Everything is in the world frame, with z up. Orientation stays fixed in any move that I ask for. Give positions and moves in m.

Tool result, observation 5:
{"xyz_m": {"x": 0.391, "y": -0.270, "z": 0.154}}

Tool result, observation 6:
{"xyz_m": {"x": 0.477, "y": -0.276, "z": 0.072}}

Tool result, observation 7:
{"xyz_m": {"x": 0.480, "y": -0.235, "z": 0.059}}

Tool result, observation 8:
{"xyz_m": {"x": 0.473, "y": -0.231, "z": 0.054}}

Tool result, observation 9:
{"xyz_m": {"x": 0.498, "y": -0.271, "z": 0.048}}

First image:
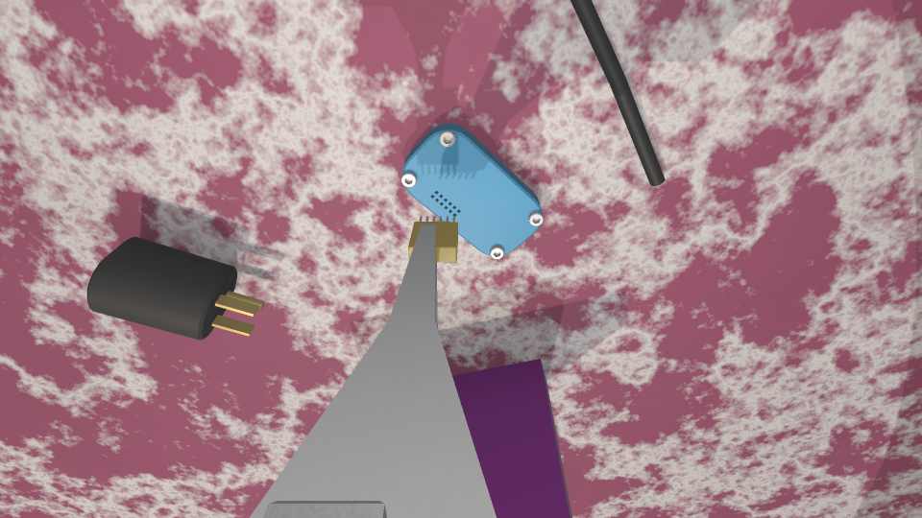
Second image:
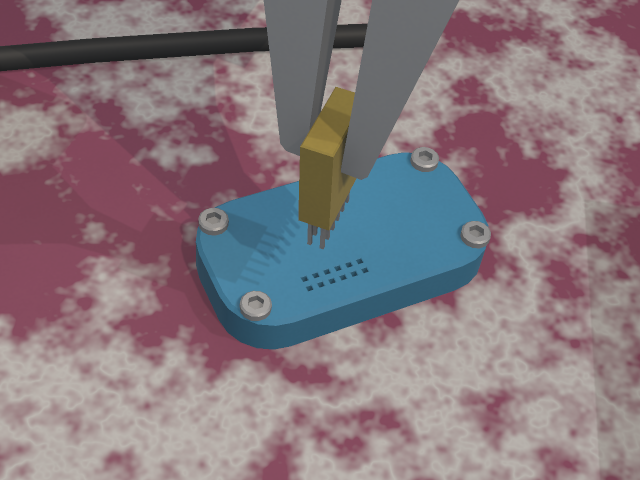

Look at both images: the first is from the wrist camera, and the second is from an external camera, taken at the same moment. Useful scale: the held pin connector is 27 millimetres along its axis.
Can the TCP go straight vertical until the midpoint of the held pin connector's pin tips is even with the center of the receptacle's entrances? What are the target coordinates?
{"x": 0.498, "y": -0.271, "z": 0.029}
